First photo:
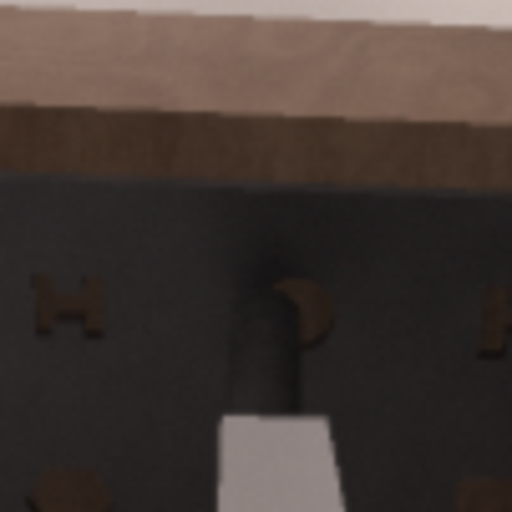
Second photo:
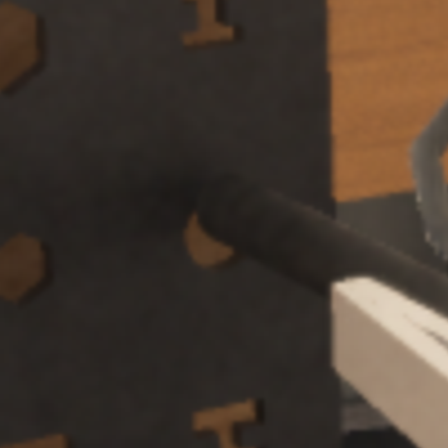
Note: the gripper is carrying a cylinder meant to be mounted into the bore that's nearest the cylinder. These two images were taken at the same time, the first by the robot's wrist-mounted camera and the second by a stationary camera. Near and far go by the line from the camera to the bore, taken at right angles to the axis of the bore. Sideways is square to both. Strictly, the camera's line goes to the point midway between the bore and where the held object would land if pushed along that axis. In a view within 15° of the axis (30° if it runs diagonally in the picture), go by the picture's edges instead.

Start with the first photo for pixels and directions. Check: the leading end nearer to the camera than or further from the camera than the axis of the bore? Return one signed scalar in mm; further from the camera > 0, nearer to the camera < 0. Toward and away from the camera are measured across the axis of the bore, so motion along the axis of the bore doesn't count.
-0.3
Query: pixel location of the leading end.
[265, 320]
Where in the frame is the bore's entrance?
[295, 315]
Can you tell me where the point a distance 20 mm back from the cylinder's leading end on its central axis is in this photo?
[263, 414]
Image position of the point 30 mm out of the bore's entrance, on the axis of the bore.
[303, 462]
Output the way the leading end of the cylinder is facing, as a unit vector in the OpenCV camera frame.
[0.00, -0.54, 0.84]
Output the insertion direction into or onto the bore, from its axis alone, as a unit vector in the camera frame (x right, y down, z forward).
[-0.02, -0.54, 0.84]
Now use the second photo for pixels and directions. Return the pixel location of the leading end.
[227, 207]
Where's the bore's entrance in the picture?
[221, 232]
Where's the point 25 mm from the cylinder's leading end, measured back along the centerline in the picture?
[350, 269]
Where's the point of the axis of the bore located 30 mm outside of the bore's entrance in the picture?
[369, 314]
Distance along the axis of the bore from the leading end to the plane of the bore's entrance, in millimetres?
1.4 mm
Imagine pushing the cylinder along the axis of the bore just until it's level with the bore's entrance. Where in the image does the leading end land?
[221, 203]
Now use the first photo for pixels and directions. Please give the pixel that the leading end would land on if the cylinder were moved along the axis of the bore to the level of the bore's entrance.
[265, 314]
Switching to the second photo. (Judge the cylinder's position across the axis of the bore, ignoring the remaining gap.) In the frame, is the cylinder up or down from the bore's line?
It's up from the line in the frame.
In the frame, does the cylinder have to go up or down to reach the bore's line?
It has to go down in the frame.
